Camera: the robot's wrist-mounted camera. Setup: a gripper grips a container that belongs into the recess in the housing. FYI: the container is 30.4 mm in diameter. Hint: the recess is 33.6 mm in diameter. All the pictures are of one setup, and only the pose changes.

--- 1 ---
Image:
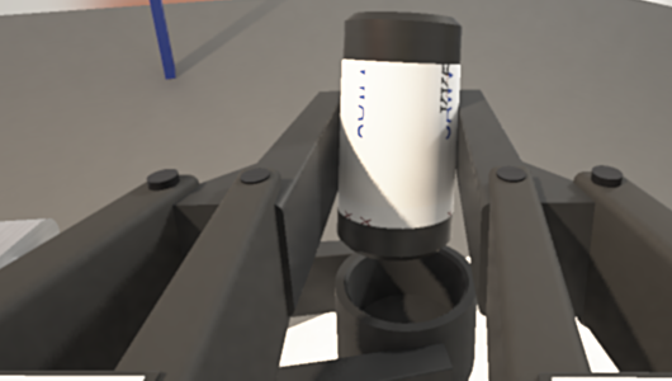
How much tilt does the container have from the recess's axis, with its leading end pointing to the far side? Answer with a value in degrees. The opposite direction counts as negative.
-8
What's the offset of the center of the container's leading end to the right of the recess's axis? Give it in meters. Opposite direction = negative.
-0.0034
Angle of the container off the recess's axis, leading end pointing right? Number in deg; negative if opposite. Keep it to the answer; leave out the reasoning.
-2
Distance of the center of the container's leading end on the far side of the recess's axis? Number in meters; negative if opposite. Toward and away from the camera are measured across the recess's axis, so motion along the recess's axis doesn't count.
-0.0058
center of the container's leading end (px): (394, 237)
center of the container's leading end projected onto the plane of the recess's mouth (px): (394, 290)
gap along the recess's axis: 0.0160 m

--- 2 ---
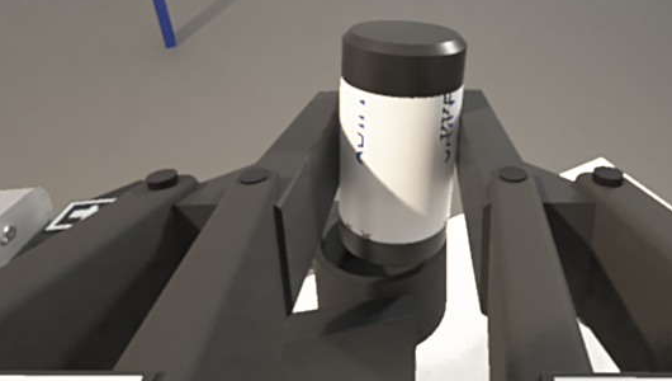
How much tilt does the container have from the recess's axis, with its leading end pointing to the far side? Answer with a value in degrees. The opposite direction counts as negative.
3
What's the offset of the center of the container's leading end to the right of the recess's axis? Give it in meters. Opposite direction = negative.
0.0037
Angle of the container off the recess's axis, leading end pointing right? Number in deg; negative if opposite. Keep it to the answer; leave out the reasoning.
-5
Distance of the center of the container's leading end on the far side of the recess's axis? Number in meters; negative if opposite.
-0.0065
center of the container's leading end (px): (392, 232)
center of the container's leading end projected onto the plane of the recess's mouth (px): (393, 247)
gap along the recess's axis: 0.0051 m

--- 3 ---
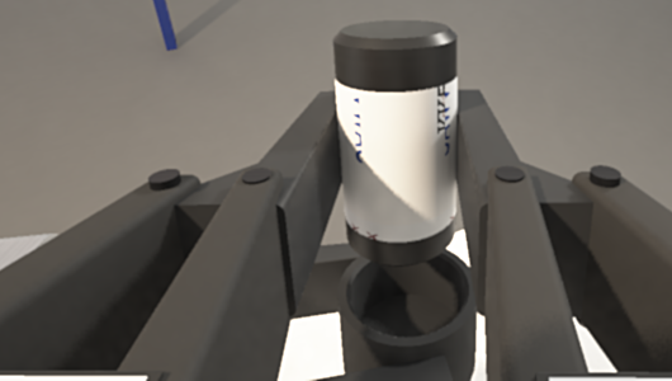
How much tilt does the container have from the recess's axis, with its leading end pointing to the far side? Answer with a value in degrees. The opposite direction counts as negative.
0
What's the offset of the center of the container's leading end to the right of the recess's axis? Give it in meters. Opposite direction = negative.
-0.0015
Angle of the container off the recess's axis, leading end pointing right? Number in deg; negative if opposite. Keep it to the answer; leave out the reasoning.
0
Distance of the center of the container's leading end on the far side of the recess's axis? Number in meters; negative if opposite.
0.0006
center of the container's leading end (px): (401, 233)
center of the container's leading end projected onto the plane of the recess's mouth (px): (402, 284)
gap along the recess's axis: 0.0170 m

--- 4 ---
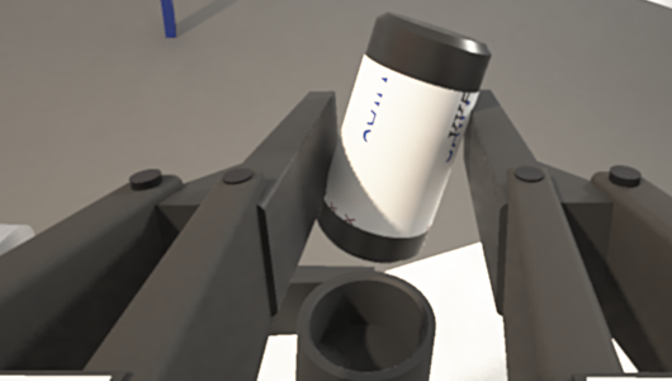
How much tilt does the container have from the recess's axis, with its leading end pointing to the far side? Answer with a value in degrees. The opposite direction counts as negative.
-3
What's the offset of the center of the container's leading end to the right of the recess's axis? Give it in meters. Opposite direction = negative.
-0.0018
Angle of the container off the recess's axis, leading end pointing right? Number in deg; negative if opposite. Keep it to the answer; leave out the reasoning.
-13
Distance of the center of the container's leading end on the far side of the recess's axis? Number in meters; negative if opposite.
-0.0014
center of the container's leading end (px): (368, 231)
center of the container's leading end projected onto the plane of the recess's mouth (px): (361, 320)
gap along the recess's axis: 0.0294 m

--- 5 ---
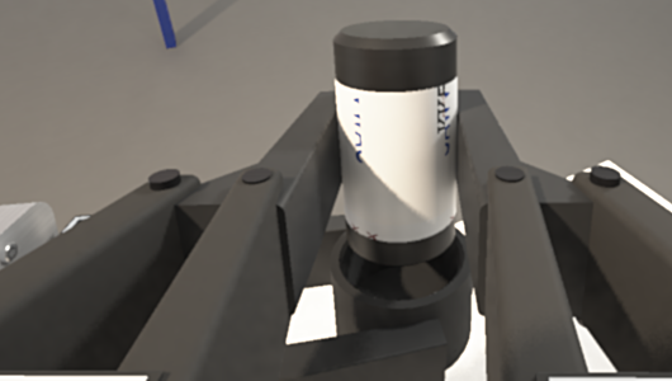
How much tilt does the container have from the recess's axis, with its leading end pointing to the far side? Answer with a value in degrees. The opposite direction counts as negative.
0
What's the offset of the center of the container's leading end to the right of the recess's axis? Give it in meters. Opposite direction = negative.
0.0000
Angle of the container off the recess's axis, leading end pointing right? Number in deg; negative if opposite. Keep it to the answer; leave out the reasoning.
0
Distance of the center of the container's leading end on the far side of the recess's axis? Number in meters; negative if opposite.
0.0000
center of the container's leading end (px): (401, 233)
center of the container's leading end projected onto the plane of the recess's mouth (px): (401, 252)
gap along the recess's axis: 0.0061 m

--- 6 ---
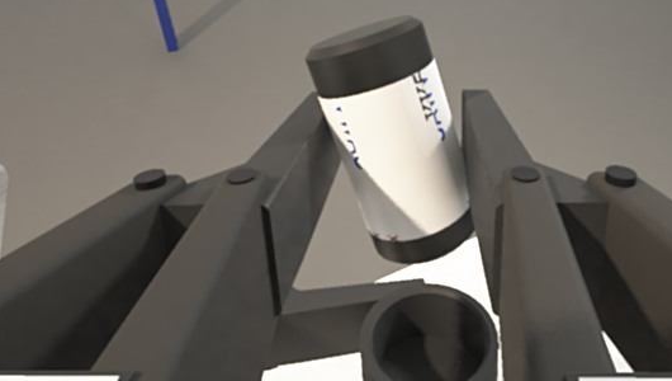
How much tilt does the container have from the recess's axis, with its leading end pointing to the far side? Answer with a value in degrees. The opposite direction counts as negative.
-2
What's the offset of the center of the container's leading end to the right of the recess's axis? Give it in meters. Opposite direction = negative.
0.0001
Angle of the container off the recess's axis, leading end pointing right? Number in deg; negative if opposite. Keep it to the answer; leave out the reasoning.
16
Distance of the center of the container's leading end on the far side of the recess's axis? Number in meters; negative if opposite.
0.0028
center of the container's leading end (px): (428, 231)
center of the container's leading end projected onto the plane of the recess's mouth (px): (429, 325)
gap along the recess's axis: 0.0328 m

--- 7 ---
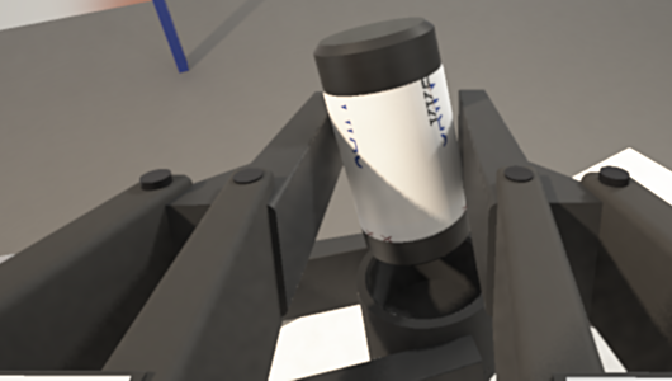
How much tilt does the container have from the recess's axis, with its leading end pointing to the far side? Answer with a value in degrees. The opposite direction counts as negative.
-1
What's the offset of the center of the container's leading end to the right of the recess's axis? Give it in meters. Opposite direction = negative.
-0.0010
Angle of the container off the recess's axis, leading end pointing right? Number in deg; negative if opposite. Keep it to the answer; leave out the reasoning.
6
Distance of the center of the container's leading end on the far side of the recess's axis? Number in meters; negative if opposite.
0.0026
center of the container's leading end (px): (419, 232)
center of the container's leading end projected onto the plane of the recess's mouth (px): (423, 262)
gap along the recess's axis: 0.0099 m

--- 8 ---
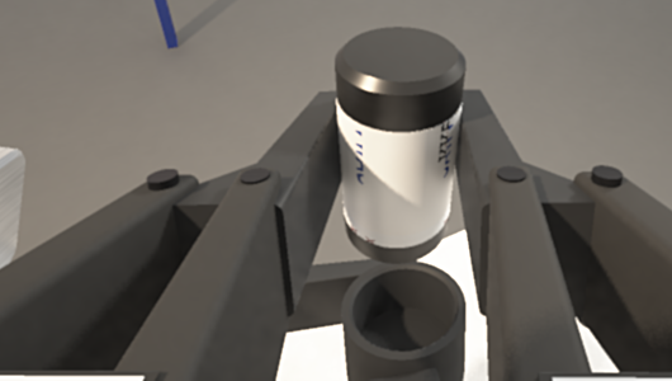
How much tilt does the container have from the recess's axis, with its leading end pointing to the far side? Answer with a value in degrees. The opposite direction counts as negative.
15
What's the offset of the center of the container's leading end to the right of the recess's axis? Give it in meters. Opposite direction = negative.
-0.0016
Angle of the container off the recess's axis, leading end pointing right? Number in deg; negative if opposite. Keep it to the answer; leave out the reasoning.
-2
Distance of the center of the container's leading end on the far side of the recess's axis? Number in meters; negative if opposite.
-0.0019
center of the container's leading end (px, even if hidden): (396, 223)
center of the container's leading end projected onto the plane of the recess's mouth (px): (399, 308)
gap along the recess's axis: 0.0316 m
